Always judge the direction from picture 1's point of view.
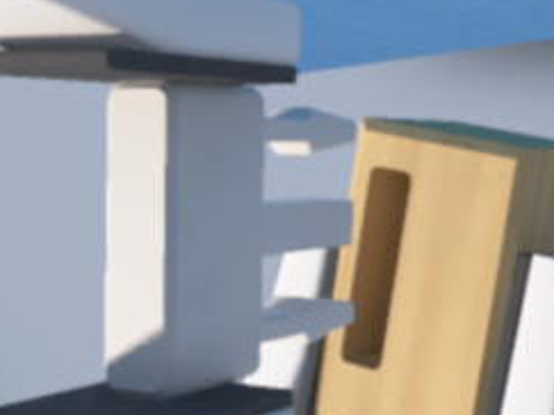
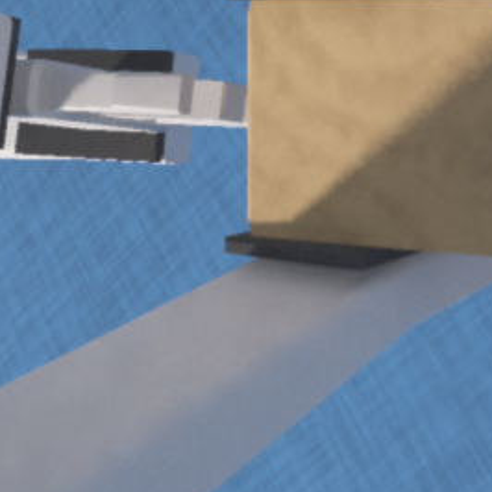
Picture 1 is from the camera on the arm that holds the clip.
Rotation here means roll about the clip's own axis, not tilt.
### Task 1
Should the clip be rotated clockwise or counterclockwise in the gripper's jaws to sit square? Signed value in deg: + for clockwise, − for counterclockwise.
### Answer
0
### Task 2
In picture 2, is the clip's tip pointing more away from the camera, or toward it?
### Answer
toward
